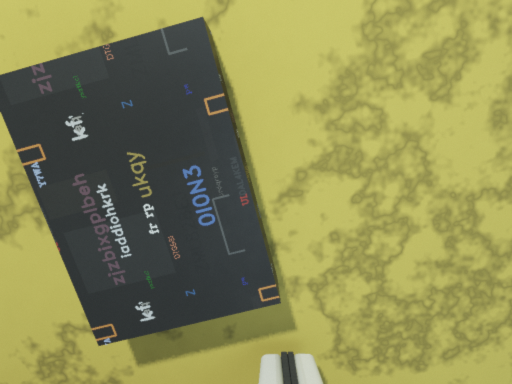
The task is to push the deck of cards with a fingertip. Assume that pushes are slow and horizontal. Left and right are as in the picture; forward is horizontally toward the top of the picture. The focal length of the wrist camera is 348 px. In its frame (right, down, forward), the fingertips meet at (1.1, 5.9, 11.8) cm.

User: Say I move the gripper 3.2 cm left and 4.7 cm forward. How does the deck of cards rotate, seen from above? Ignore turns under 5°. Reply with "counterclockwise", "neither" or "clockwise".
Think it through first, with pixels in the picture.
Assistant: The push goes from (286, 366) to (187, 234).
In the picture, it goes mostly up.
The center of mass is at (153, 192).
The push's line passes through the center of mass.
Pushing up, through the center of mass, slides it with almost no turn.
Answer: neither
